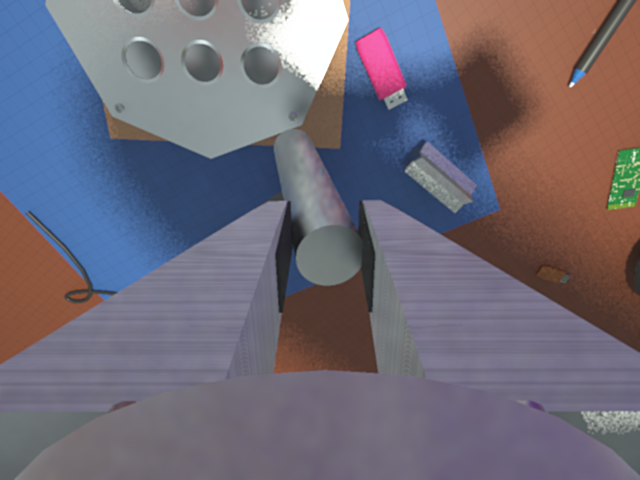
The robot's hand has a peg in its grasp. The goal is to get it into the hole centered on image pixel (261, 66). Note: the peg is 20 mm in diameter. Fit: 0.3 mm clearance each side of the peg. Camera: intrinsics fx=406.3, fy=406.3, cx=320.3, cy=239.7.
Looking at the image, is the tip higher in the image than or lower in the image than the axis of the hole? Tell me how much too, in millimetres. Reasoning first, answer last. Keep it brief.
Tip at (293, 148), hole at (261, 66)
Gap along the axis ≈ 45.9 mm
Pushed straight in, it lands at (298, 126)
Its miss has a component of 60.3 px toward the bottom of the picture
Scale that way ≈ 1.76 px/mm
Offset = 60.3 / 1.76 = 34.3 mm
Answer: lower, 34.3 mm
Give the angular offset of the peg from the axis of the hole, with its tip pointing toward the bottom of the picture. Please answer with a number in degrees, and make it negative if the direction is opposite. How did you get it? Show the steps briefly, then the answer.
Tip at (293, 148)
50 mm back along its center line: (305, 182)
If it were straight, that would be at (285, 183)
The difference has a component of 0.8 px toward the top of the picture
At about 2.29 px/mm, that's 0.8 / 2.29 = 0.3 mm
Its rear end leans asin(0.3 / 50) = 0° that way
Answer: 0
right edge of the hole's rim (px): (278, 66)
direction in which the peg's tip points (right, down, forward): [-0.16, -0.48, 0.86]
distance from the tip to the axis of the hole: 40.0 mm
